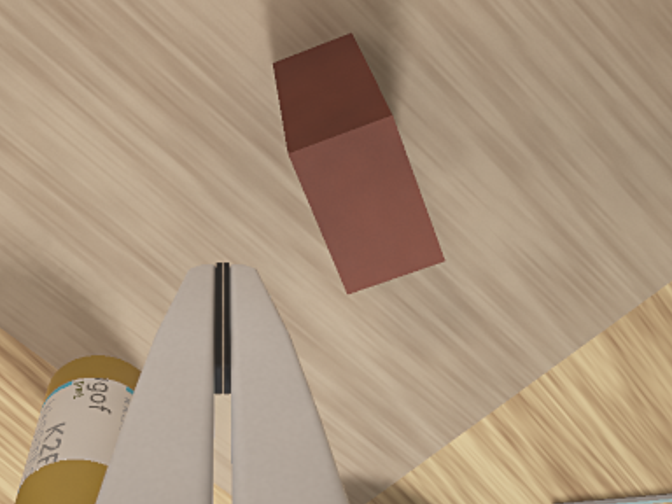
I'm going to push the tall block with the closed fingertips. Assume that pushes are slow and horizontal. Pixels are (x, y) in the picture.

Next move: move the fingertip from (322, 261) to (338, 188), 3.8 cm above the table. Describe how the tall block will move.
It slides along with almost no turn.
